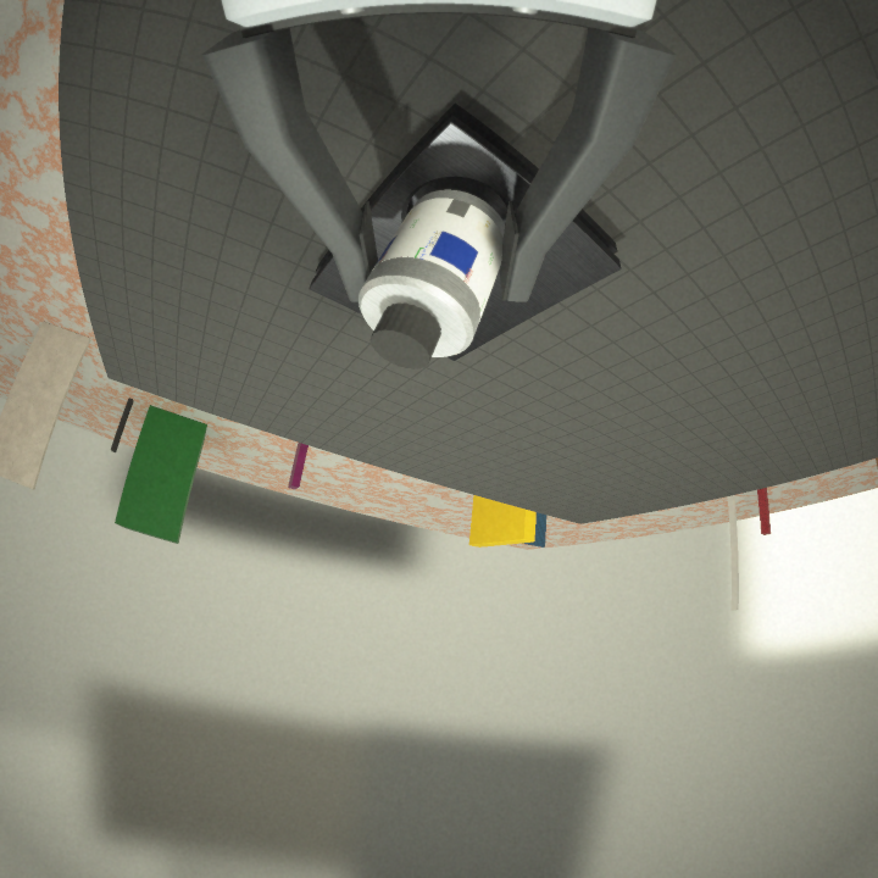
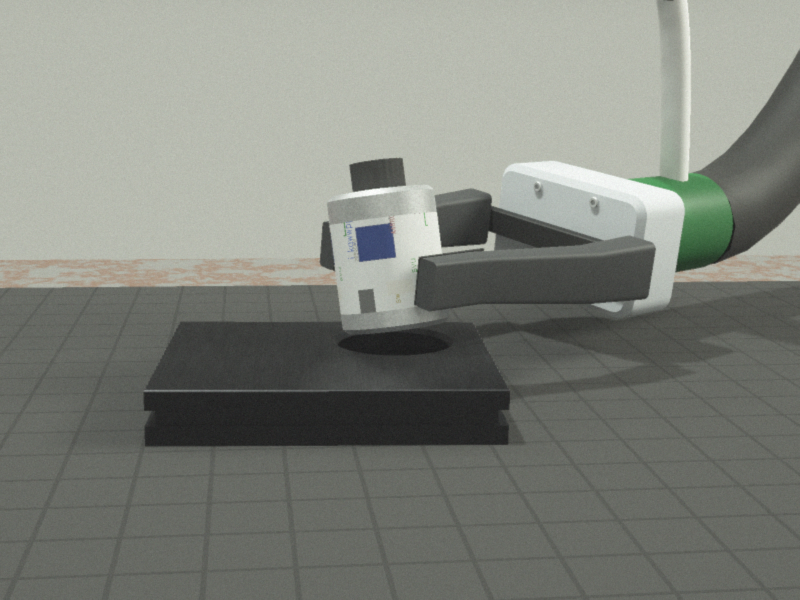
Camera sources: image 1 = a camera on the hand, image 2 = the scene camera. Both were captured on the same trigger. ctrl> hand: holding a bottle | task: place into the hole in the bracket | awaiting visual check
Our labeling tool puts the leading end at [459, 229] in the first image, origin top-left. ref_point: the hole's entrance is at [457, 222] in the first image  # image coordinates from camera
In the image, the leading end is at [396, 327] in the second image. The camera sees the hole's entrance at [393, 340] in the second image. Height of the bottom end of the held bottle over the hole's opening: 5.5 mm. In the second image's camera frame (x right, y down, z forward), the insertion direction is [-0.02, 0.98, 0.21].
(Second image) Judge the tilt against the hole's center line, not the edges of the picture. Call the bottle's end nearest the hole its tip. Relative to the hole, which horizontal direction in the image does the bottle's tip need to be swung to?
Left
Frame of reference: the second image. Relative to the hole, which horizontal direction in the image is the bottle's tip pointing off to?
Right
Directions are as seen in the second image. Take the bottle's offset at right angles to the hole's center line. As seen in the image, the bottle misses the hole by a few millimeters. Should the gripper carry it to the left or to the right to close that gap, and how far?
To the left, 1 mm
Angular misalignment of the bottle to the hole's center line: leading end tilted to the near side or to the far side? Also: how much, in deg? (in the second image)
near side, 10°
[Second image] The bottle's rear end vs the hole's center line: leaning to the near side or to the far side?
far side
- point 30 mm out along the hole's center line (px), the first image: [450, 269]
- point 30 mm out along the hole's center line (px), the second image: [394, 267]
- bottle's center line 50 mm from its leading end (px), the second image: [381, 204]
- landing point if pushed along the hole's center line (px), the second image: [396, 340]
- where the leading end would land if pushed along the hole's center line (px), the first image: [460, 221]
